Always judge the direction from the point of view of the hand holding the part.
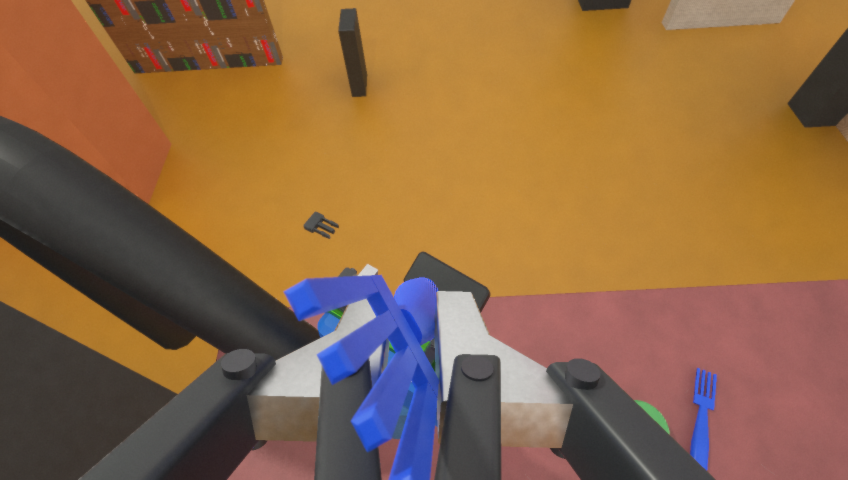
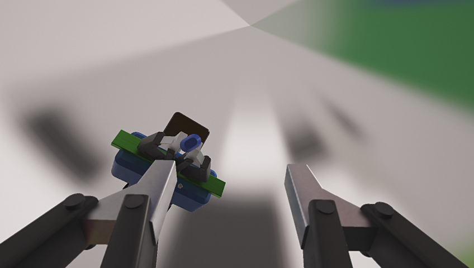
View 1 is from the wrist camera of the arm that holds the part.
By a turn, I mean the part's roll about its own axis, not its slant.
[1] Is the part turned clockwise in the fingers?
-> No

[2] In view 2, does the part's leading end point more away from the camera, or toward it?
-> Toward
